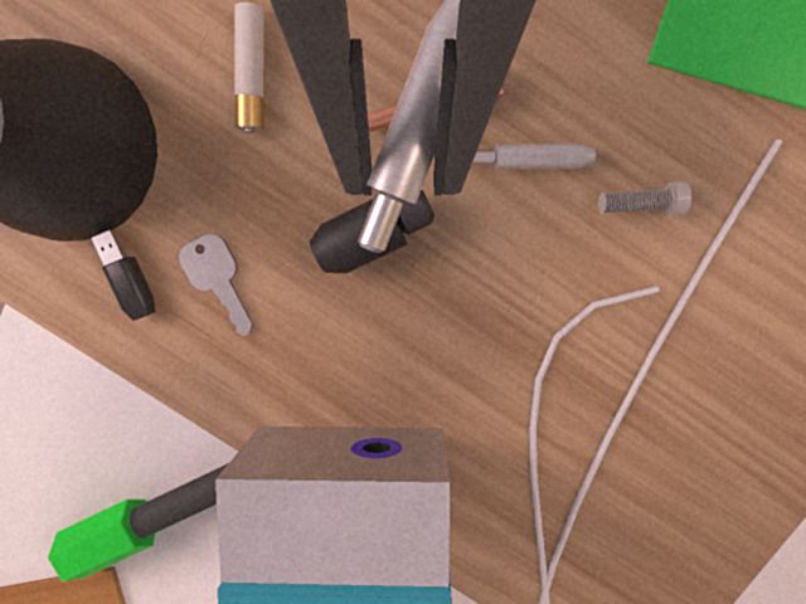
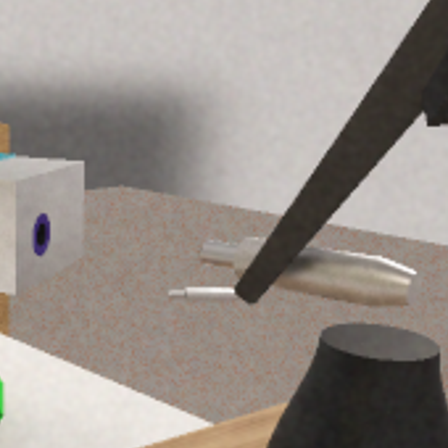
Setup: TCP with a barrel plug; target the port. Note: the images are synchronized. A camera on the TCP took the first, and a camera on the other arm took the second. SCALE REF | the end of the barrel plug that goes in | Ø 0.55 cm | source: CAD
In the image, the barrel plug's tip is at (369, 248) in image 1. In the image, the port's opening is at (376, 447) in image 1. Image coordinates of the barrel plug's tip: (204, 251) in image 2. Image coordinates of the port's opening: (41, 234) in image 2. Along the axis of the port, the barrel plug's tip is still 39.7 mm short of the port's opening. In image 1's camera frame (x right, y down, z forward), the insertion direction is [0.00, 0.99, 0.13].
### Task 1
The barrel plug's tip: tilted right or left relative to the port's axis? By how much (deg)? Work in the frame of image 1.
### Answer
22° left
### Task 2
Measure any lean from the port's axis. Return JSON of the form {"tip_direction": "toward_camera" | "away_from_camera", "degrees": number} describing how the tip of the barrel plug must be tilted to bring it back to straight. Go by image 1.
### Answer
{"tip_direction": "toward_camera", "degrees": 4}
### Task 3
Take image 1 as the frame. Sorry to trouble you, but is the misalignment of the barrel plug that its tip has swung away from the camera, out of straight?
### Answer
Yes
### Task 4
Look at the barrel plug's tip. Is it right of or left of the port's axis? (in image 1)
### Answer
Left
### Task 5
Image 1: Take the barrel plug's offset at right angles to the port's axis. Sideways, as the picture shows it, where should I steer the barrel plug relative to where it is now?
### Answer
Further right
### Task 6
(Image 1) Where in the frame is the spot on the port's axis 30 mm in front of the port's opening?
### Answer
(375, 299)
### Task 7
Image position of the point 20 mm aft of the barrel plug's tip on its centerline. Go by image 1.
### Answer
(409, 148)
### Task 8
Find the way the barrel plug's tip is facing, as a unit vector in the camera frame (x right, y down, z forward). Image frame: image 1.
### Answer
[-0.37, 0.91, 0.16]
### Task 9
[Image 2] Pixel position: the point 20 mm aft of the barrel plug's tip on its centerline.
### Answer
(283, 265)
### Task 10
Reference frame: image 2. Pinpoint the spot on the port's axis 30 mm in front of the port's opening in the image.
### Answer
(161, 247)
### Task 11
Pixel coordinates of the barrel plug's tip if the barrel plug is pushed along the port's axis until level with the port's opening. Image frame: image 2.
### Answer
(43, 234)
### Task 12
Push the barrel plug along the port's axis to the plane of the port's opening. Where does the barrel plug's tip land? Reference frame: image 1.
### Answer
(371, 447)
